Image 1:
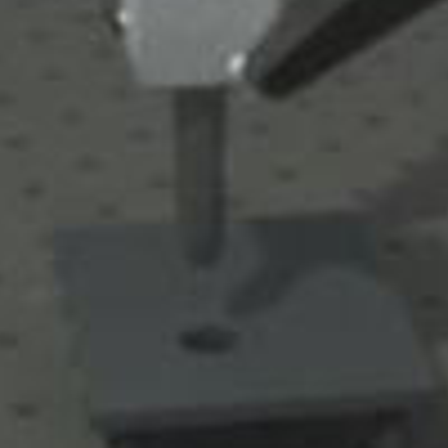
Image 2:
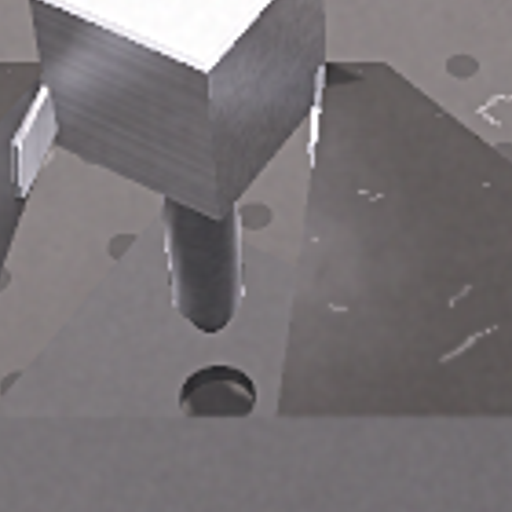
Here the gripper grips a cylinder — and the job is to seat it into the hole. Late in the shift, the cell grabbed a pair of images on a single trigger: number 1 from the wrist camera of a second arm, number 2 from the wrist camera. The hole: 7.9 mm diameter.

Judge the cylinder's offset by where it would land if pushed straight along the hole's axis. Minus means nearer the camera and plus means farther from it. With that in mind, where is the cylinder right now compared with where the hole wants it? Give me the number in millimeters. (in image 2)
+0.8 mm
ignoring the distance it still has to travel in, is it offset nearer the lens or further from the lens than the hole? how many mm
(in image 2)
further from the lens, 0.8 mm
